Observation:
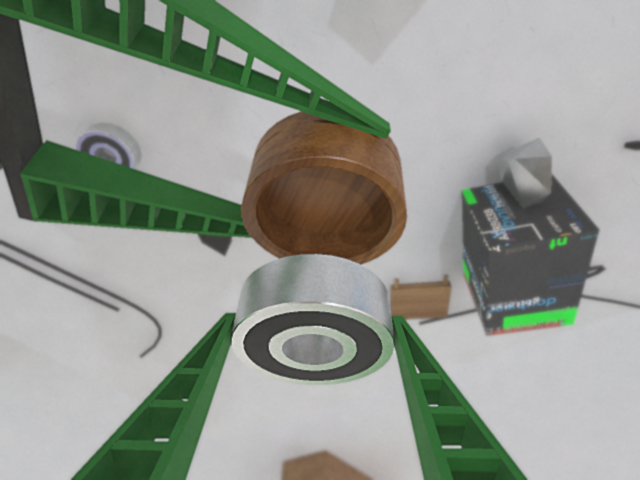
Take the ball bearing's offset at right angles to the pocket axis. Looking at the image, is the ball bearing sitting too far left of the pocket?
Yes
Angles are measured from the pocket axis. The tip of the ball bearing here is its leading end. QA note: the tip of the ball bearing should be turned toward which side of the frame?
Right
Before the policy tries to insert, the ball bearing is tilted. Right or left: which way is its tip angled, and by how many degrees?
Left, 2 degrees
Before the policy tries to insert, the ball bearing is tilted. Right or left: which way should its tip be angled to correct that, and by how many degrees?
Right, 2 degrees
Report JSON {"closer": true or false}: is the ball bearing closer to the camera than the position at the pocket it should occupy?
{"closer": false}
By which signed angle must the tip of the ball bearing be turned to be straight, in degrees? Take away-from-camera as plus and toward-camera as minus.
-5°
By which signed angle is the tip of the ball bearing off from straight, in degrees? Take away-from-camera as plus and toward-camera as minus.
+5°
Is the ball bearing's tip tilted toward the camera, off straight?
No.
